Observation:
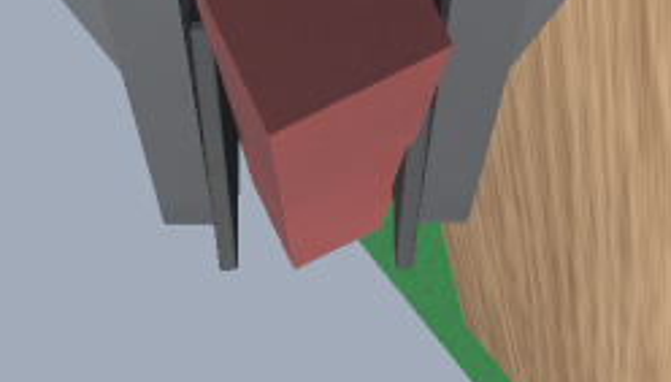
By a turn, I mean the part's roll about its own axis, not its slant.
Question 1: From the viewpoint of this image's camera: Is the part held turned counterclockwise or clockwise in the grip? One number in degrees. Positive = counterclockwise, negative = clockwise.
+25
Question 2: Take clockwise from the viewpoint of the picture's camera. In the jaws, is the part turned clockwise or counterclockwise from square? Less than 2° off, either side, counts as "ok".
counterclockwise
